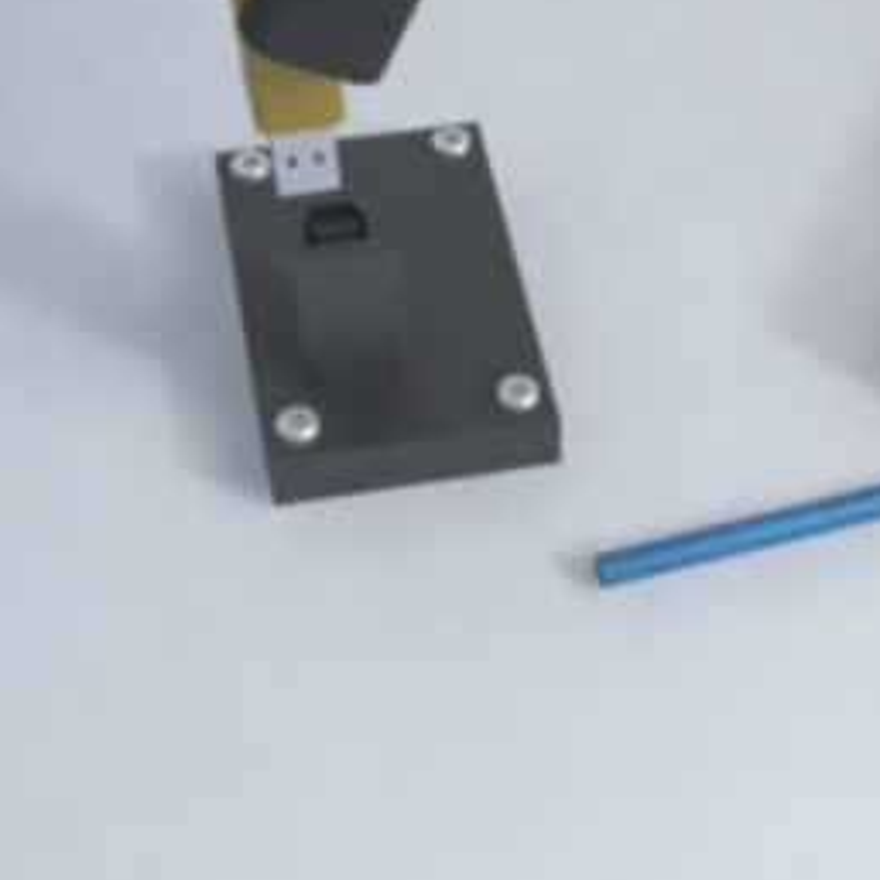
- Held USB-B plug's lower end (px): [305, 175]
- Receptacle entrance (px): [334, 223]
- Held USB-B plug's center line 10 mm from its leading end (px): [297, 115]
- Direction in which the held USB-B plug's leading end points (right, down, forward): [-0.06, 0.54, 0.84]

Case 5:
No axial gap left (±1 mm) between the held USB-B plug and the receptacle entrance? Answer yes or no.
No
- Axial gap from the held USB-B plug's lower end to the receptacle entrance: 9 mm
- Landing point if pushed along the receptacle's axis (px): [313, 225]
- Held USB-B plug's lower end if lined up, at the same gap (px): [327, 172]
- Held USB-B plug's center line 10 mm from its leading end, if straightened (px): [297, 115]

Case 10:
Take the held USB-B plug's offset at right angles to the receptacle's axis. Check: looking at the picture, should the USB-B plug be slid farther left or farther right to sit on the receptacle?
Farther right

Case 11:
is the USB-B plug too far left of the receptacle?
yes

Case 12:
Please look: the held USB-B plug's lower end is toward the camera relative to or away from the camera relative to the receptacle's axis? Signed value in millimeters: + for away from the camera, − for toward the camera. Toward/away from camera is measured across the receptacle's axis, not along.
0
